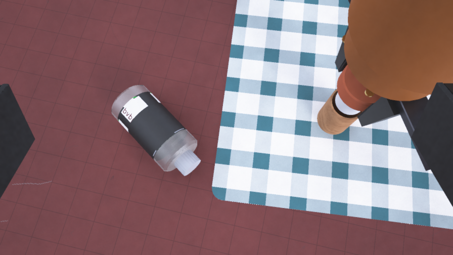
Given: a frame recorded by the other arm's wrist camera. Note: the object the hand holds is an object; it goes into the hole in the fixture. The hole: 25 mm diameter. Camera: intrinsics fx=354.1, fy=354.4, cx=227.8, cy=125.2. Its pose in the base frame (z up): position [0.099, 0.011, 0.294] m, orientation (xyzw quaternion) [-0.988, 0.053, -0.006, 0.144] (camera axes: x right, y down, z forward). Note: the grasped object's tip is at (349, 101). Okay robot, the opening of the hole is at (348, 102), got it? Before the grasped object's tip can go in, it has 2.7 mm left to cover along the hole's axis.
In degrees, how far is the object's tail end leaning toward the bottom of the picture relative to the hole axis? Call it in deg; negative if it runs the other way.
0
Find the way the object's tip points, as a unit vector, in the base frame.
[0.00, 0.00, -1.00]
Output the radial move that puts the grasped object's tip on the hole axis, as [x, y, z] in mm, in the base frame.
[0.1, 0.0, 0.0]
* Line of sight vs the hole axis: 27°
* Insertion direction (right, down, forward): [0.00, 0.28, 0.96]
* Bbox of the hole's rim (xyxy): [332, 87, 364, 117]
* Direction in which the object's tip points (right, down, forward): [0.00, 0.28, 0.96]
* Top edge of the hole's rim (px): (346, 87)
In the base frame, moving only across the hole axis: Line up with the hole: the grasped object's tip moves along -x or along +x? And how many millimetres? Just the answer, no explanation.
+x, 0.1 mm
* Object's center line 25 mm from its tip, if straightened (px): (361, 88)
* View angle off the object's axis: 27°
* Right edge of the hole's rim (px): (364, 102)
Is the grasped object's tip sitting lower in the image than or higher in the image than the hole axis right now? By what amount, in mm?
Lower, 0.1 mm
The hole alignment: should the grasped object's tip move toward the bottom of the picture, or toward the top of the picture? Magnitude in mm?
Up, 0.1 mm
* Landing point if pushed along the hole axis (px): (348, 102)
